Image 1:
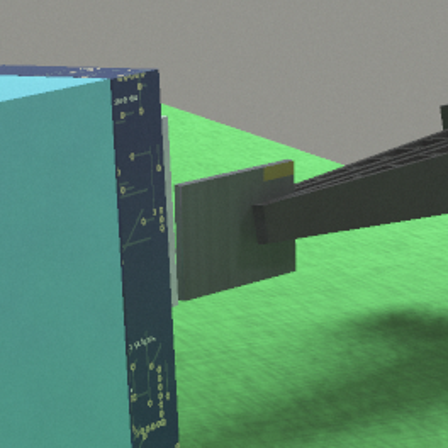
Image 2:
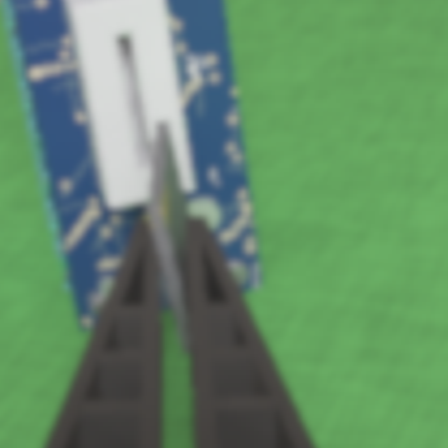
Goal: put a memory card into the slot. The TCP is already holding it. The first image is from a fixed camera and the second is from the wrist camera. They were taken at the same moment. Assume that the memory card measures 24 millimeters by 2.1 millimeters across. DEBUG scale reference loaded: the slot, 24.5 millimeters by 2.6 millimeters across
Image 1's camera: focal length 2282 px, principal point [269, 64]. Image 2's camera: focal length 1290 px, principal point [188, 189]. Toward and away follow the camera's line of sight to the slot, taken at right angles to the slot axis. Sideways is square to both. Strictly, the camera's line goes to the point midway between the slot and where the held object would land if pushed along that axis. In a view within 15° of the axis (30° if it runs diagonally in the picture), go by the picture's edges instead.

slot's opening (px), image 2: [135, 103]
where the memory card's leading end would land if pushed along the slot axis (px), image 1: [134, 257]
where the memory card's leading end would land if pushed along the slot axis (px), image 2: [159, 152]
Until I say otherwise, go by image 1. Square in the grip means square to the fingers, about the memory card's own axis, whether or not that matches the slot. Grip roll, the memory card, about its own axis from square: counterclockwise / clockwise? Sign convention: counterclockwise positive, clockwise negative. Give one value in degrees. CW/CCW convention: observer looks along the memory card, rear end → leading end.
11
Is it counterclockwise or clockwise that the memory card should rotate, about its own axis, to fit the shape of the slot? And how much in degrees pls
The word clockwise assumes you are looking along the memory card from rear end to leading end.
4° clockwise
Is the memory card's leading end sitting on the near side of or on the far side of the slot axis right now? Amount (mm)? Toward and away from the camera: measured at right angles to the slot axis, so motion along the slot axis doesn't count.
5 mm to the far side
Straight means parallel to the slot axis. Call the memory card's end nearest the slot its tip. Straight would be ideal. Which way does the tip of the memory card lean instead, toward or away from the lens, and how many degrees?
Away from the lens, 13°
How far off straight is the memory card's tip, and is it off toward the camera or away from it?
13°, away from the camera
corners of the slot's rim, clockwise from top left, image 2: [116, 36], [131, 33], [154, 166], [139, 169]
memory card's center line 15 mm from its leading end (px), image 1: [233, 229]
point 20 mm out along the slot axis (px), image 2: [158, 147]
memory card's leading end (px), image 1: [178, 243]
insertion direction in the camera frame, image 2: [-0.22, -0.40, 0.89]
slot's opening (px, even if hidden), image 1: [142, 208]
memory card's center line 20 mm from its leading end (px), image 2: [174, 243]
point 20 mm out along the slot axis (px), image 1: [201, 191]
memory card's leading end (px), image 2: [177, 186]
